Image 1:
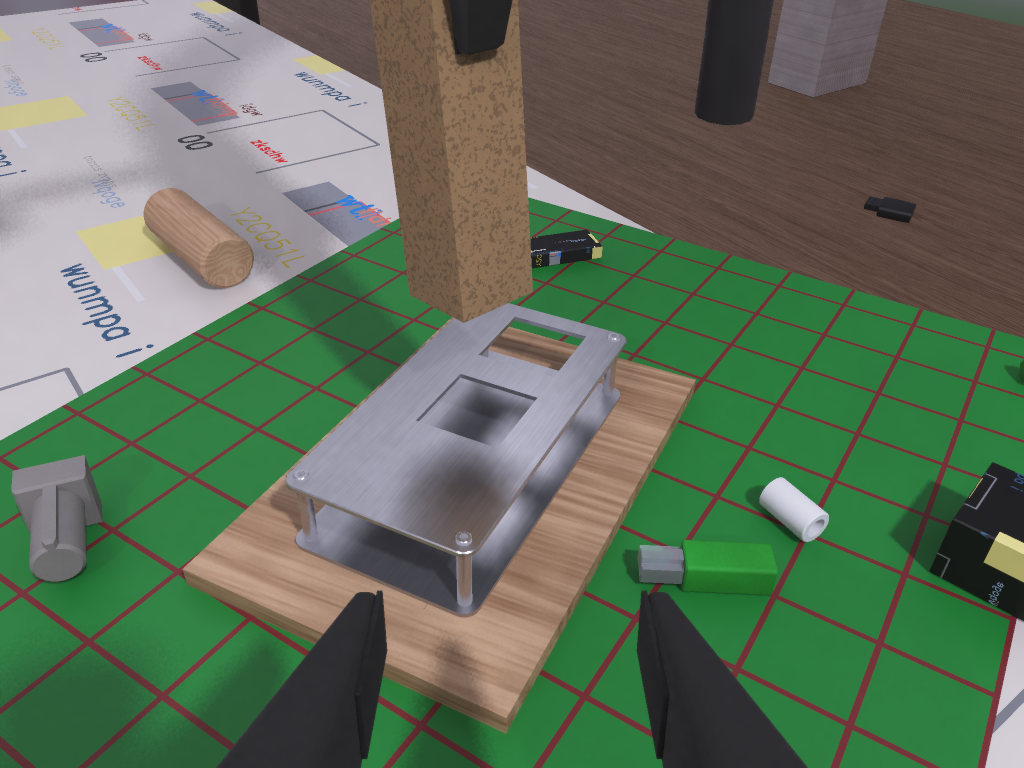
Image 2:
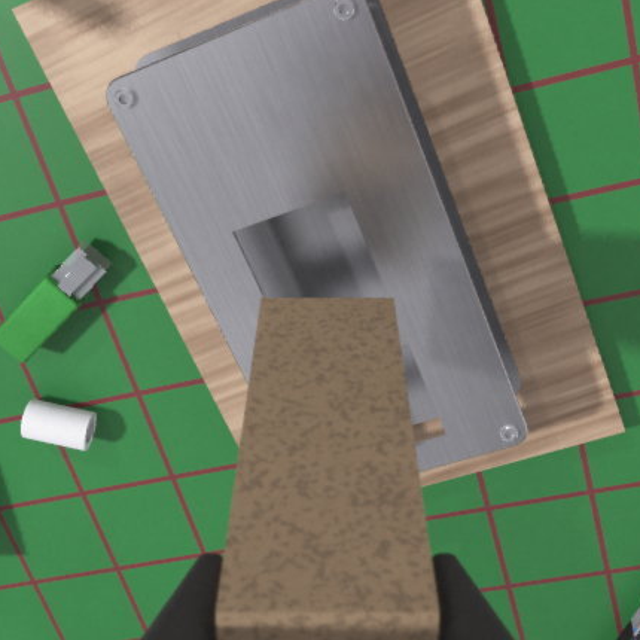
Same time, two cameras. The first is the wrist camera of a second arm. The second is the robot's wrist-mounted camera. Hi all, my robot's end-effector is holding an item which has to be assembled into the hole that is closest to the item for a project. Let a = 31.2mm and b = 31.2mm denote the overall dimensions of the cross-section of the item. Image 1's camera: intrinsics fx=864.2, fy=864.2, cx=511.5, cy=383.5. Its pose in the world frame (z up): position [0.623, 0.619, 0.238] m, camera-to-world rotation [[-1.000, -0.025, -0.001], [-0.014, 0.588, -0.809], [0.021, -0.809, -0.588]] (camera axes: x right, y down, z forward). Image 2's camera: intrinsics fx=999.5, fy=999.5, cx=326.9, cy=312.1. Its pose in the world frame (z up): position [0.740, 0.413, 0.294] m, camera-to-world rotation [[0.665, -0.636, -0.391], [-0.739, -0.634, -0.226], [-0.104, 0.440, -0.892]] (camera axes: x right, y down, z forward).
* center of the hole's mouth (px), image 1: [477, 408]
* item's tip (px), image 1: [471, 293]
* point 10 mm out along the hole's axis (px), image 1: [477, 387]
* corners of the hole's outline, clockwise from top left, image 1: [460, 373], [537, 397], [497, 448], [415, 420]
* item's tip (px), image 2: [327, 356]
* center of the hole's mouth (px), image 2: [311, 265]
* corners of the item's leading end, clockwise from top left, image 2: [261, 297], [393, 297], [390, 412], [264, 412]
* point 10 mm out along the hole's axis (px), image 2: [306, 280]
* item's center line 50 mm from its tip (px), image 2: [327, 475]
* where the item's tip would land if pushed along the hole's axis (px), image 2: [343, 281]
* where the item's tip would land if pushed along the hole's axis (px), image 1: [471, 393]

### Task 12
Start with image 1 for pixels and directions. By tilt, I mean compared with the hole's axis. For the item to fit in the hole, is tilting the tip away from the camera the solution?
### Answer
Yes

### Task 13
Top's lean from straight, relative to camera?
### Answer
4° away from the camera.

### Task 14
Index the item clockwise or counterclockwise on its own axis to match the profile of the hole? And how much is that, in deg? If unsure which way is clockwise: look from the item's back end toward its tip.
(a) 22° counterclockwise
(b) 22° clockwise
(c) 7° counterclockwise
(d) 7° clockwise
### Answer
a

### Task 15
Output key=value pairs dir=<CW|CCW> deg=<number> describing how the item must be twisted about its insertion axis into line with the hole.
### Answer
dir=CCW deg=22

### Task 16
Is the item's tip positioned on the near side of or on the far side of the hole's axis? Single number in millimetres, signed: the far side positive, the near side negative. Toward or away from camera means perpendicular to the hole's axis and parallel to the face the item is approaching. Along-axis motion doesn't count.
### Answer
10.0

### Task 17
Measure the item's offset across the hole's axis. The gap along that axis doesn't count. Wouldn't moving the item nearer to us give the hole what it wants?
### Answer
Yes

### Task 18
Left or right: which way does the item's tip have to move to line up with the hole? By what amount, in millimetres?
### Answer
right, 2.3 mm

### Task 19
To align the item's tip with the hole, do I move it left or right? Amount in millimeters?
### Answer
right, 2.3 mm

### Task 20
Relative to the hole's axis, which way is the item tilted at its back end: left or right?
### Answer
left
